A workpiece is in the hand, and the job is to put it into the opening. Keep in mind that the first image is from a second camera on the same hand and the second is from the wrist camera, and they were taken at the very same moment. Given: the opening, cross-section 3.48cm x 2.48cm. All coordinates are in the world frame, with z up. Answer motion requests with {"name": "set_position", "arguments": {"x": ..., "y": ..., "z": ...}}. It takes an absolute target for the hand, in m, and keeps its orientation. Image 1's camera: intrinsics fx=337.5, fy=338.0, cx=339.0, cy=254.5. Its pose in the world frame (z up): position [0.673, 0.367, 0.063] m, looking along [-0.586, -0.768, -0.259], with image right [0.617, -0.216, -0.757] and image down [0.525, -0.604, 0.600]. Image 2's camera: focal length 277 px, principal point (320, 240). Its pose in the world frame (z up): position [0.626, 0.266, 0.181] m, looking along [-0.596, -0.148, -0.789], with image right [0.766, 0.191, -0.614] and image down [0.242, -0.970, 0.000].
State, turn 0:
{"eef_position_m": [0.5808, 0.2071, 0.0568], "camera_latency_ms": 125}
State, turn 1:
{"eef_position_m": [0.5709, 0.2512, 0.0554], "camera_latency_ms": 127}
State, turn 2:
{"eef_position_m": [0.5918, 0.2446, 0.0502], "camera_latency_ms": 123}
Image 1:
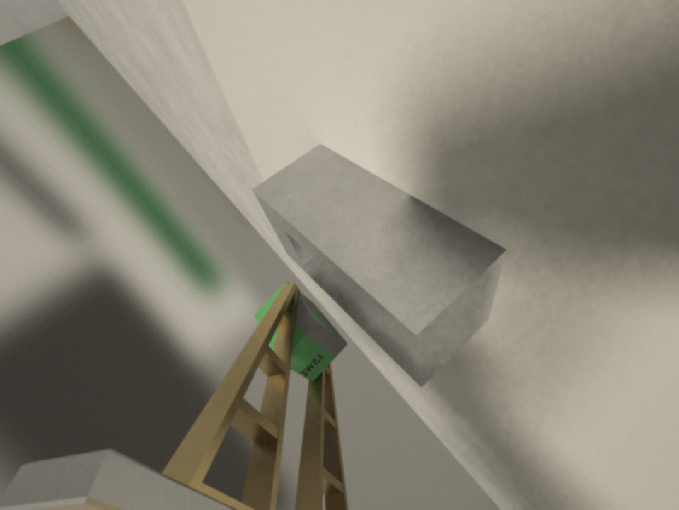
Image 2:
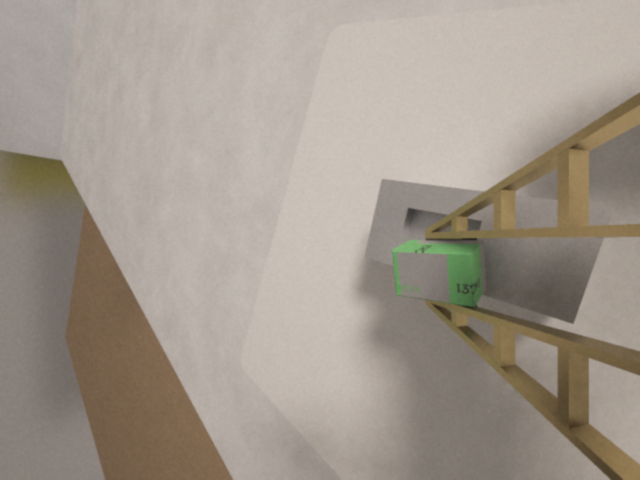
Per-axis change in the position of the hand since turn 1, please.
[0.0209, -0.0066, -0.0052]
